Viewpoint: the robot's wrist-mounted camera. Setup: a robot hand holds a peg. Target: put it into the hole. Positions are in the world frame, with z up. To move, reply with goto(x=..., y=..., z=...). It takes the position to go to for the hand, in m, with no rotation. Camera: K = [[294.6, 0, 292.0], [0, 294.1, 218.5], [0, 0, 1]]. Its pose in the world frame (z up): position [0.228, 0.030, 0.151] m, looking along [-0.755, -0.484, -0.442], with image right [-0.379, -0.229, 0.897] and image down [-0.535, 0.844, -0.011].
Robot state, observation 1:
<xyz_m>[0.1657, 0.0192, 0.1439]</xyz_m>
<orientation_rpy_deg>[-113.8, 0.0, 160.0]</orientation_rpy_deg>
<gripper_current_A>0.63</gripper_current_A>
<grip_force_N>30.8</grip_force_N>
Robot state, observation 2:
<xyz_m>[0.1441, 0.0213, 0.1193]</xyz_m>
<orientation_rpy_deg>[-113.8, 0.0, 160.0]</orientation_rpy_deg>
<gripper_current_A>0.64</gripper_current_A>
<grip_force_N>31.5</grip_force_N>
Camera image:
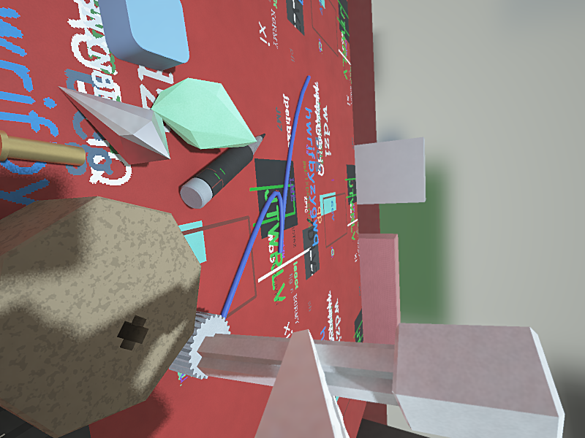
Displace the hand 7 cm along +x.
goto(x=0.2141, y=0.0213, z=0.1193)

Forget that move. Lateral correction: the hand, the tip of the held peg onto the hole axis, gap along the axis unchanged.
goto(x=0.1432, y=0.0206, z=0.1193)

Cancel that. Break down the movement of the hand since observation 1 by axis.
[-0.0216, 0.0021, -0.0246]
